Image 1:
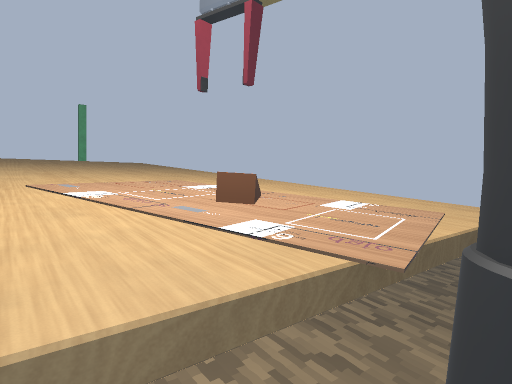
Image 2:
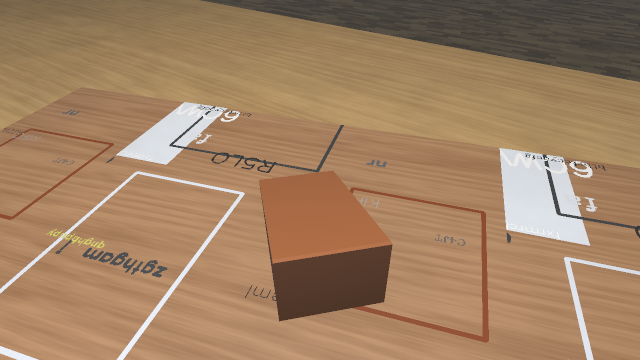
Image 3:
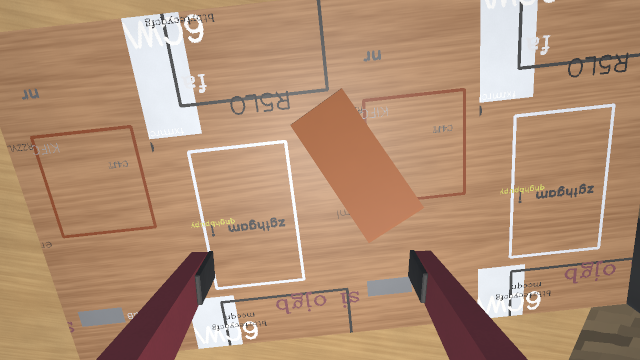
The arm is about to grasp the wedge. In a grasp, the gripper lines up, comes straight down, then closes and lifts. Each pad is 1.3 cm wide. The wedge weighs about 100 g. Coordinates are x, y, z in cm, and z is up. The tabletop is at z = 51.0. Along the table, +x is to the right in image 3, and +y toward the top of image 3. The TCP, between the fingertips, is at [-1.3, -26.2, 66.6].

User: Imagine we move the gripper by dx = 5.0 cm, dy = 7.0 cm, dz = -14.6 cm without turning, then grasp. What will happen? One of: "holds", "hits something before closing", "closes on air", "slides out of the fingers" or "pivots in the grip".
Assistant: closes on air

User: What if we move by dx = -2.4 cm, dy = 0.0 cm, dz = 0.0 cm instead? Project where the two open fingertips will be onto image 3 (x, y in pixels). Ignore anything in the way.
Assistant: [159, 264] and [354, 263]

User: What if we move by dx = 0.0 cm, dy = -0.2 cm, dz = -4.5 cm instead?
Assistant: [234, 227] and [388, 226]

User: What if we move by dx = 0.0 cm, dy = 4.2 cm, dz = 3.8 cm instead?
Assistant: [174, 200] and [446, 200]

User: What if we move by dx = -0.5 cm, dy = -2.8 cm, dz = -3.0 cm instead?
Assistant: [224, 283] and [383, 281]
